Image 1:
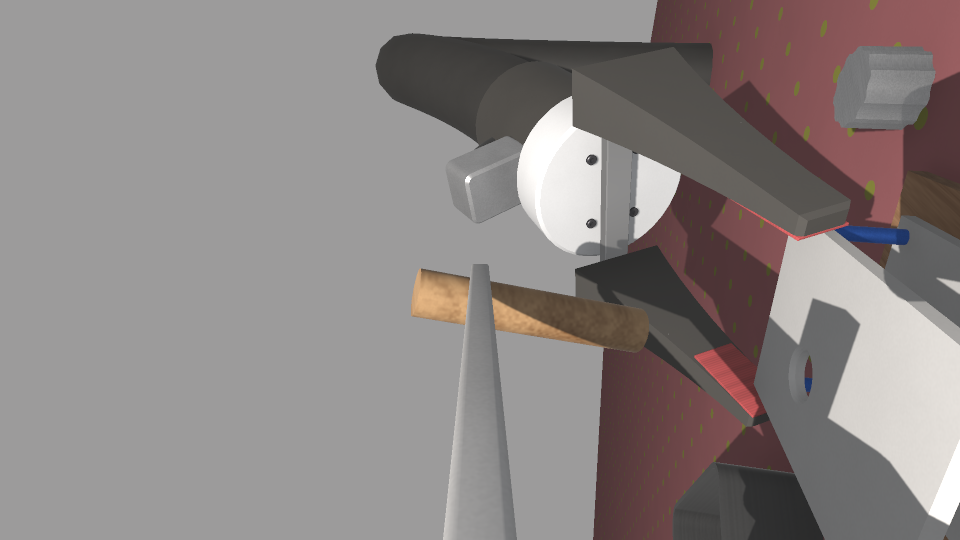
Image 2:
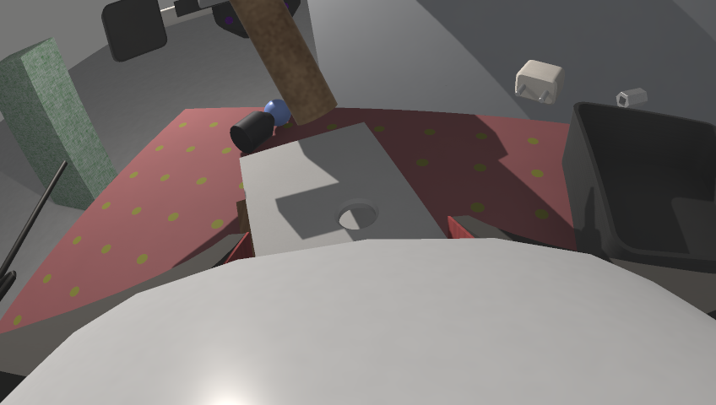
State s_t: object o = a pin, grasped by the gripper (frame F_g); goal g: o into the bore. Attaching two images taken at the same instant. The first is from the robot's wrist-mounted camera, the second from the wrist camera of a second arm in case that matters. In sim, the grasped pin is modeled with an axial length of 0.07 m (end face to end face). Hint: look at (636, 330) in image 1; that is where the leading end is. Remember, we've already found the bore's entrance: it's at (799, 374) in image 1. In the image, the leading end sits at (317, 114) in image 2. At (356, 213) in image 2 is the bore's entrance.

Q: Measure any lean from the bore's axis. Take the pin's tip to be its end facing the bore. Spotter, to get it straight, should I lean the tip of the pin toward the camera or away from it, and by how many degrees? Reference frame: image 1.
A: Toward the camera, 24°
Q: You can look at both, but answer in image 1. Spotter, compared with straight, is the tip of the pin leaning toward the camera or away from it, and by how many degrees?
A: Away from the camera, 24°
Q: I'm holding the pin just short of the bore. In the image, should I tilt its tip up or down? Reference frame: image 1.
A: Up
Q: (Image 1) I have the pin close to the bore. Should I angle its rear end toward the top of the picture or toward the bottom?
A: Bottom
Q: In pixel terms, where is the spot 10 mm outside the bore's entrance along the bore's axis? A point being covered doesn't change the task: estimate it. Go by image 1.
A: (763, 371)
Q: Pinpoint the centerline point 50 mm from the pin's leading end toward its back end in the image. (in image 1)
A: (484, 304)
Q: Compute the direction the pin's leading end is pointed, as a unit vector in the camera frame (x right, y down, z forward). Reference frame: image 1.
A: [0.96, 0.18, 0.23]
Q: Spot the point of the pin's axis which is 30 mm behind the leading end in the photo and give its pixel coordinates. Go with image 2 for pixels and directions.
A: (271, 27)
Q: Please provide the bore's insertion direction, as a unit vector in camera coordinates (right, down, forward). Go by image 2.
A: [0.12, 0.74, 0.67]
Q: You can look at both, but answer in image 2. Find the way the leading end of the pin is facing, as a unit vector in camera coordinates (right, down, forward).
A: [0.44, 0.80, 0.41]
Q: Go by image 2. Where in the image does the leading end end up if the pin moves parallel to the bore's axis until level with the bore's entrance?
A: (339, 224)
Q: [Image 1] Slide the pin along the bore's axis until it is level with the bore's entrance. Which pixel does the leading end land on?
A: (802, 347)
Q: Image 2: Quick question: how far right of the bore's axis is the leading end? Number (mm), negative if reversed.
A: -7.1
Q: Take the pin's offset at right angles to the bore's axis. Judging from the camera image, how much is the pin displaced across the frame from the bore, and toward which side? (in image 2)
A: 7.1 mm toward the left
